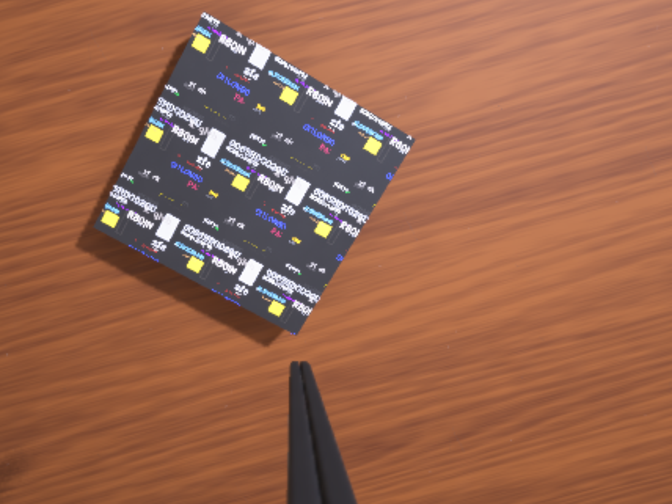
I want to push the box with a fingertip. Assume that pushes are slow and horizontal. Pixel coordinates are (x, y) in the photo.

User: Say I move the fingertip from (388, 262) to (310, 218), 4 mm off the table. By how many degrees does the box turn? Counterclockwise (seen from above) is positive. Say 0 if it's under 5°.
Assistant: 0
